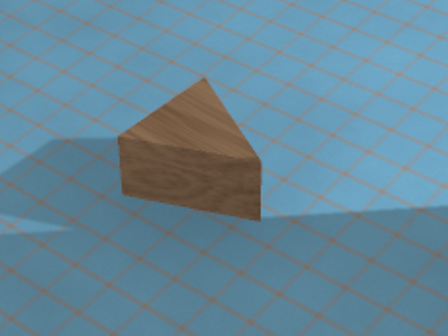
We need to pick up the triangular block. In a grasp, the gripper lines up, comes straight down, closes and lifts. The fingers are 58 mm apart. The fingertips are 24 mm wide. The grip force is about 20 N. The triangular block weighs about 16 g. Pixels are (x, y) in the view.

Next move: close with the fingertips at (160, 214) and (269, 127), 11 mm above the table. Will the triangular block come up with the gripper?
Yes
